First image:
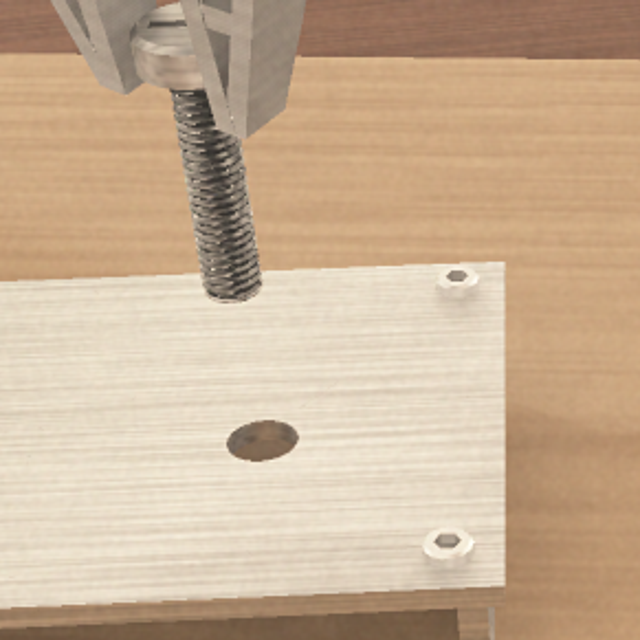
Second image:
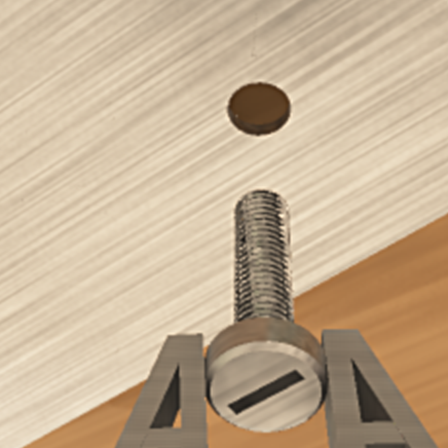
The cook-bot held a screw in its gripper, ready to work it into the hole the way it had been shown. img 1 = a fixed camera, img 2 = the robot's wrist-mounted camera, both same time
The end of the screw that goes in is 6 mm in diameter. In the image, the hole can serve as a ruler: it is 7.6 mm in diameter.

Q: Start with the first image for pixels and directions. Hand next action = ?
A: It's lined up and straight, so push it straight in.

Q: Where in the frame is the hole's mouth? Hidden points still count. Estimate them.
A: [262, 440]

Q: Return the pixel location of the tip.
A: [233, 289]

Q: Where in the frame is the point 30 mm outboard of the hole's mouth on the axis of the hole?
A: [223, 187]

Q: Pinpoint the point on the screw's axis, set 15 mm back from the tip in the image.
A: [212, 153]

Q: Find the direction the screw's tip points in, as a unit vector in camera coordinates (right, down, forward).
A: [0.02, 0.79, 0.61]

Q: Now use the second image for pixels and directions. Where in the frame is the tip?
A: [261, 209]

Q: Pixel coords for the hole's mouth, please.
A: [259, 109]

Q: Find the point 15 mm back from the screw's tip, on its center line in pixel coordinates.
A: [263, 299]

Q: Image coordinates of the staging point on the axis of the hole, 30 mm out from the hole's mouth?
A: [262, 268]

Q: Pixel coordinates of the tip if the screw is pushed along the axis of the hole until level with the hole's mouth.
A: [259, 114]

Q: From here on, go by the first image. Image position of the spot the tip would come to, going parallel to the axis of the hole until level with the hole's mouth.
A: [257, 444]
